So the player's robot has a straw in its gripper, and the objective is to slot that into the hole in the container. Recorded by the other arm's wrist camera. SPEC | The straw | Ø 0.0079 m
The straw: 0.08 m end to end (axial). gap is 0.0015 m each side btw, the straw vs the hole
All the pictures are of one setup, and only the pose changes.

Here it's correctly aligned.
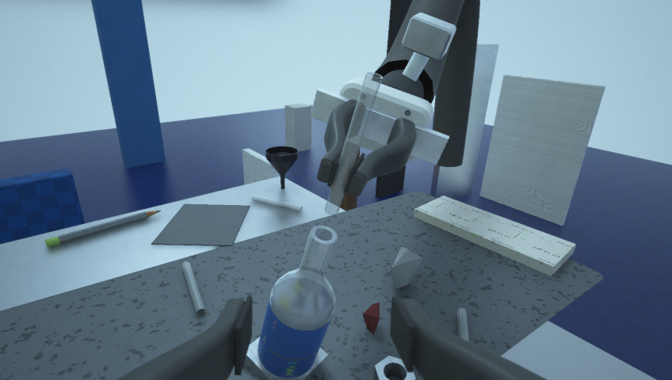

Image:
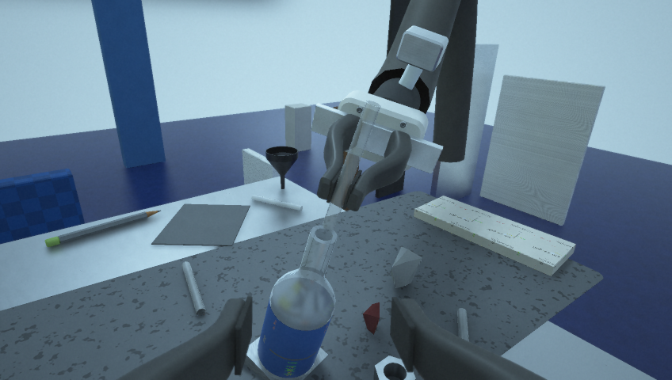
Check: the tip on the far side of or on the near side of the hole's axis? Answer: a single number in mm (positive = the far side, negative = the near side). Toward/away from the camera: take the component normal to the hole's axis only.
7

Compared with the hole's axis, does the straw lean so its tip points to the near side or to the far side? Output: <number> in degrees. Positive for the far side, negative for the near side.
-2

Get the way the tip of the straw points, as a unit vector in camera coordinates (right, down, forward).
[-0.29, 0.82, 0.50]

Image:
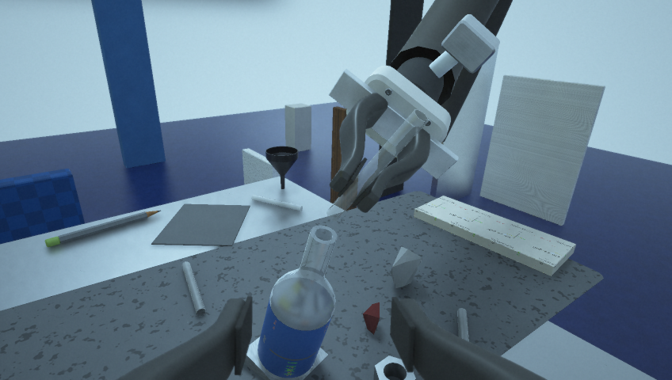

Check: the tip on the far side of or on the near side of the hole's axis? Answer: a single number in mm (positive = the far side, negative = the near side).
1

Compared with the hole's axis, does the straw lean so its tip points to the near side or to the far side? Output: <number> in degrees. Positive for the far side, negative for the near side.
10

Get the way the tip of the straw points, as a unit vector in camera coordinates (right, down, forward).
[-0.50, 0.59, 0.64]

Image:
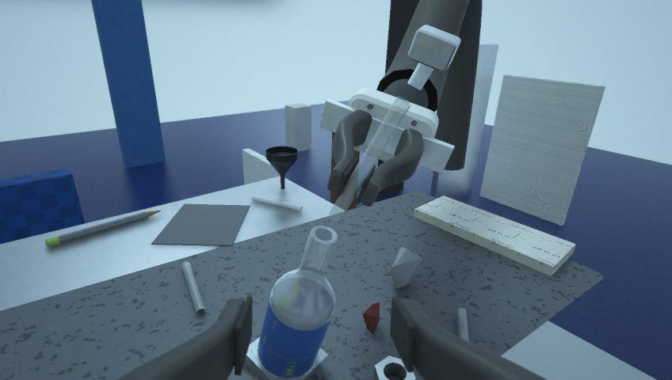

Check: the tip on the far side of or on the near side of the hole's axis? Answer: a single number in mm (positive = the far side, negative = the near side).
6

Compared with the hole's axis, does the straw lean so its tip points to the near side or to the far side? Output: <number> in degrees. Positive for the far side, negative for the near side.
2

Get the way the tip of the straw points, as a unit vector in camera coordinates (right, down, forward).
[-0.41, 0.73, 0.55]

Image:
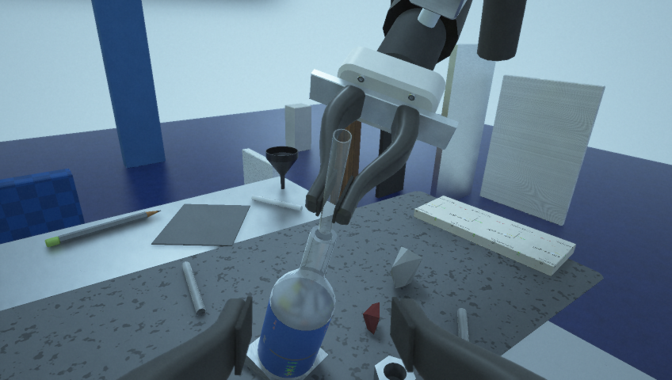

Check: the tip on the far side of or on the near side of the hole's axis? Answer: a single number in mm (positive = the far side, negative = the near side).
0

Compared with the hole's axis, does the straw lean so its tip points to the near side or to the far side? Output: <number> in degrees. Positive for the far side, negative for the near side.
23

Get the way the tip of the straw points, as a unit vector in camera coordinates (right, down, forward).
[-0.11, 0.57, 0.81]
